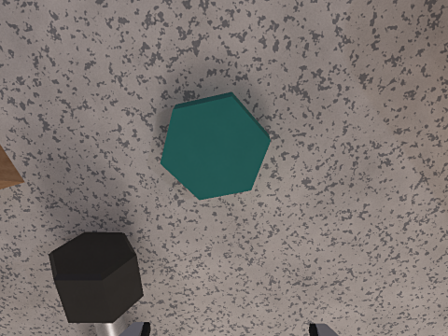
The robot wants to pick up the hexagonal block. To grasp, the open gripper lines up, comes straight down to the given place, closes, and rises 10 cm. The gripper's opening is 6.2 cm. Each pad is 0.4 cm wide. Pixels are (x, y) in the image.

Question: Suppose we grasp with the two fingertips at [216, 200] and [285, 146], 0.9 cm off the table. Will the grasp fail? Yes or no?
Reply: Yes
